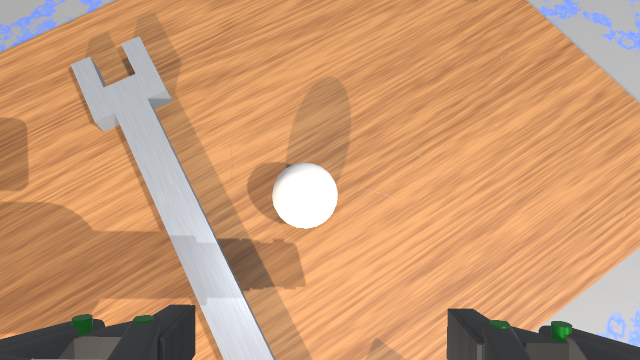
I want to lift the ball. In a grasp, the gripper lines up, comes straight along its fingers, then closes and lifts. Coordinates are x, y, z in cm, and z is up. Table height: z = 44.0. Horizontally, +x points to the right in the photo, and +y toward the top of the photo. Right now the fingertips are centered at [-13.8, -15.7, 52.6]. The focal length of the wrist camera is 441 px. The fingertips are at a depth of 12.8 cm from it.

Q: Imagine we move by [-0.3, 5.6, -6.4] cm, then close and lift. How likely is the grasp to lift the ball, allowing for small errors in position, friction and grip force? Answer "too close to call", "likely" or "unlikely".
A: unlikely

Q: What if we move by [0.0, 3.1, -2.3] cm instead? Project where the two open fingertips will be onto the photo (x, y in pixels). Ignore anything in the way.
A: [221, 246] and [421, 248]

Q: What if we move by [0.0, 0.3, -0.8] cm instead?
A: [203, 320] and [438, 323]

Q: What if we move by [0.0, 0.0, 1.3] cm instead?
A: [182, 325] and [460, 329]

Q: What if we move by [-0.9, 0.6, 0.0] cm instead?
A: [168, 309] and [415, 313]

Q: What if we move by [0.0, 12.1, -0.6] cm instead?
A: [231, 19] and [410, 21]

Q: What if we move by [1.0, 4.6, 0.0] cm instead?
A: [240, 184] and [460, 187]
